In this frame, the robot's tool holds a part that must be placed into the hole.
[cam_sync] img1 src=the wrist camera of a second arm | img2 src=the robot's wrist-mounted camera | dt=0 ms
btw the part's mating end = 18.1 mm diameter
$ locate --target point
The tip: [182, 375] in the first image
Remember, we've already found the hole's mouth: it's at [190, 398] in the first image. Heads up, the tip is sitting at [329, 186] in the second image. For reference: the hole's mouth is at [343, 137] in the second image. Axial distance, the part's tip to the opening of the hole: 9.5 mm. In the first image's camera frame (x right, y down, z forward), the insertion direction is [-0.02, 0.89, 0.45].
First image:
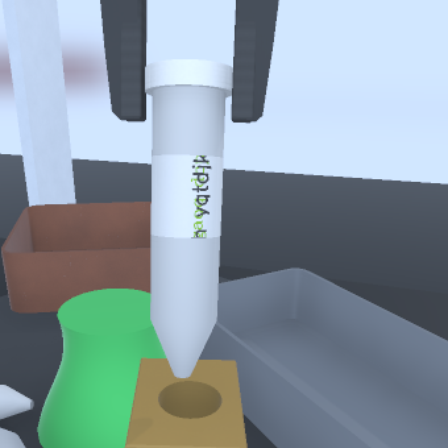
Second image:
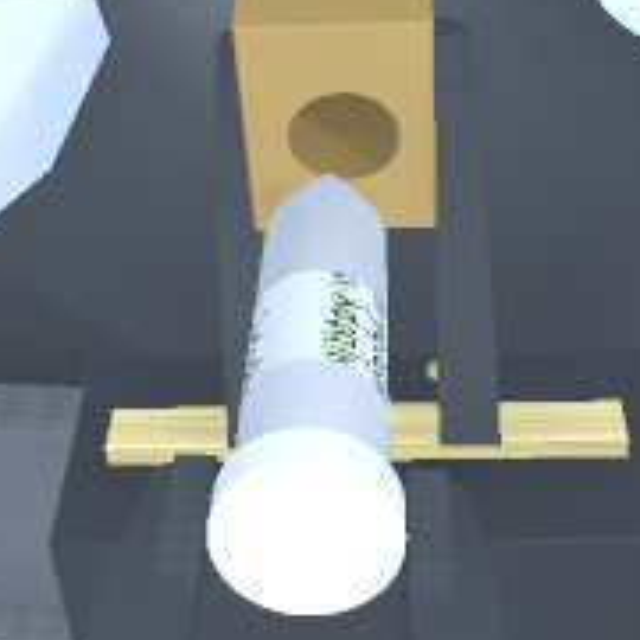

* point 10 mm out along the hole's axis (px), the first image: [190, 369]
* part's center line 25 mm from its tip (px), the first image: [184, 286]
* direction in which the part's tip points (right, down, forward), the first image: [-0.02, 0.97, 0.23]
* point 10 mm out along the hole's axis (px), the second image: [343, 178]
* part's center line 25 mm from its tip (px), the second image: [323, 271]
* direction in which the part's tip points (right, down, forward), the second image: [0.04, -0.39, 0.92]
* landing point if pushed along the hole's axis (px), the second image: [330, 148]
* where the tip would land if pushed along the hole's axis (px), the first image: [181, 403]
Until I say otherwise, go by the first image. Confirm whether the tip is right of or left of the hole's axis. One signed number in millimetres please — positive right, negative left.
-2.4
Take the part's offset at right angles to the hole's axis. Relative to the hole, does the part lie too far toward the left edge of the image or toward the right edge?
It lies too far toward the left edge.
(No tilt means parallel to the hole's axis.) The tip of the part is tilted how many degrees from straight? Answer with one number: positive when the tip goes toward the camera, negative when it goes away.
+13.1°
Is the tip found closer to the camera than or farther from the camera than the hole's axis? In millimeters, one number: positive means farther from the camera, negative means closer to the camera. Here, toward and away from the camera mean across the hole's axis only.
-2.2
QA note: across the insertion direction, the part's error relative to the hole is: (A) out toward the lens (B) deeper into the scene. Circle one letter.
A
